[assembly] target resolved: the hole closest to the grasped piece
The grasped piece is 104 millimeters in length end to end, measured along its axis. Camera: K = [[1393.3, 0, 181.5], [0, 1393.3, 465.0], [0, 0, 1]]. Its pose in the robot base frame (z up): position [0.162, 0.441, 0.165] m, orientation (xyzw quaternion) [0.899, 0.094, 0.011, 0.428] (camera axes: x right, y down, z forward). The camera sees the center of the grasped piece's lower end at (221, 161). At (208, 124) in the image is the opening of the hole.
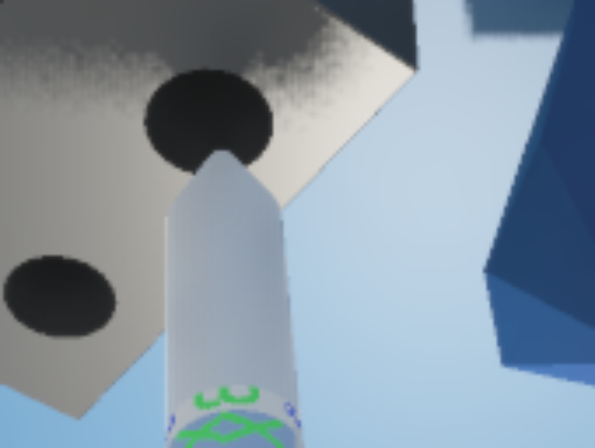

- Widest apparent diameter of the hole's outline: 129 px
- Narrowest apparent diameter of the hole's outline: 106 px
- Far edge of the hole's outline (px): (205, 175)
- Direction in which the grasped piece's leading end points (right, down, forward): [-0.01, -0.74, 0.67]
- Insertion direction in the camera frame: [0.06, -0.77, 0.63]
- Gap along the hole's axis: 6.6 mm
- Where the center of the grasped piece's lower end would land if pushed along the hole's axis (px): (223, 132)
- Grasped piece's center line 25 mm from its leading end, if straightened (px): (213, 286)
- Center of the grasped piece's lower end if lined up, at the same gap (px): (206, 154)

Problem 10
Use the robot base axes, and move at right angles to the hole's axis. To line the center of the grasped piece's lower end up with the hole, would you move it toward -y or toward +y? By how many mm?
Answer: 0.8 mm +y

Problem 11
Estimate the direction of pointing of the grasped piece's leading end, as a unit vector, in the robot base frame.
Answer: [-0.06, -0.06, -1.00]

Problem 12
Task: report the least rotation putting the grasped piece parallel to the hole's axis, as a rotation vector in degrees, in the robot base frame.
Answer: [4, -3, 0]

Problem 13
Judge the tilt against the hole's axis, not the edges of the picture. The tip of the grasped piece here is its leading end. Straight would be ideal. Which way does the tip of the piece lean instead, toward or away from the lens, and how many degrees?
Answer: Away from the lens, 3°

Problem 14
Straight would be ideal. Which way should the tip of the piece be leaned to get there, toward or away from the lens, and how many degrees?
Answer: Toward the lens, 3°

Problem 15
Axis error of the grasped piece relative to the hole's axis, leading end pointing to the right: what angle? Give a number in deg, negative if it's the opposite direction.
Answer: -4

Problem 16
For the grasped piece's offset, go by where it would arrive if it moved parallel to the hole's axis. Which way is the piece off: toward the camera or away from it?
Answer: Away from the camera, 1.1 mm.

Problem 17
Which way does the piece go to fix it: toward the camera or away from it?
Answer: Toward the camera, 1.1 mm.
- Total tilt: 5 deg
